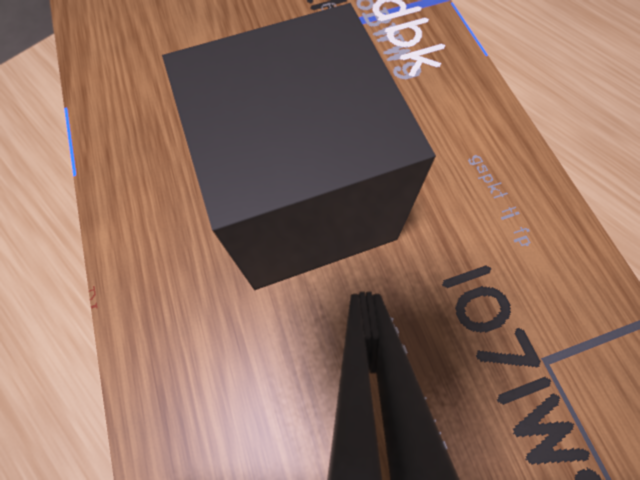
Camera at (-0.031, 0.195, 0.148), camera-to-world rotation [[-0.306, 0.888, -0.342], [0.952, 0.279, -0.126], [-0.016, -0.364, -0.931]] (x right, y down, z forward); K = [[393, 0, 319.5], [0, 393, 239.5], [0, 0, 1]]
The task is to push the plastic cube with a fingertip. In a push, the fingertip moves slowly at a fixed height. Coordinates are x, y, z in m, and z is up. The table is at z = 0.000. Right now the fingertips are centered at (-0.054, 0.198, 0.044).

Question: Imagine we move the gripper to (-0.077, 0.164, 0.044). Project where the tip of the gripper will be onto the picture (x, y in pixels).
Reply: (274, 202)

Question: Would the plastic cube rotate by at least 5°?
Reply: Yes.

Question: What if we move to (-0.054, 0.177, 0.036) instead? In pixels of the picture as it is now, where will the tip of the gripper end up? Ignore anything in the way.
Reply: (292, 292)

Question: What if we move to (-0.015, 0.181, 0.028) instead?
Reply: (261, 436)

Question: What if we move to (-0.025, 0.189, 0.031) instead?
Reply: (299, 408)

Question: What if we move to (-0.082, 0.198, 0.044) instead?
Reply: (390, 217)
